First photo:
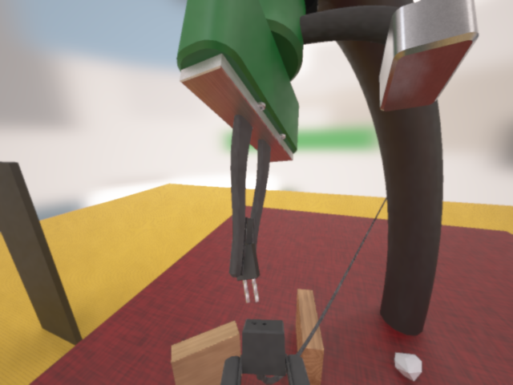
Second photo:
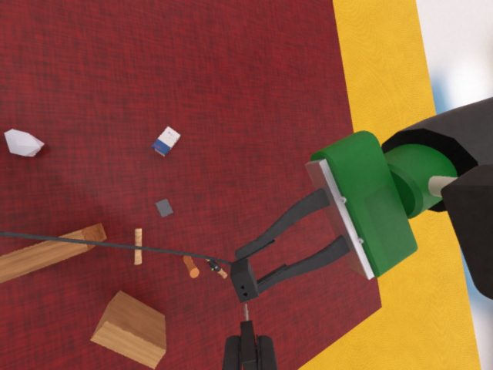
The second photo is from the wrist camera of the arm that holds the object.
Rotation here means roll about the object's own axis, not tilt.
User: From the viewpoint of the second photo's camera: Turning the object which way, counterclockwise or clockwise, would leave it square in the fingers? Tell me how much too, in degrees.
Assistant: 8.6° clockwise
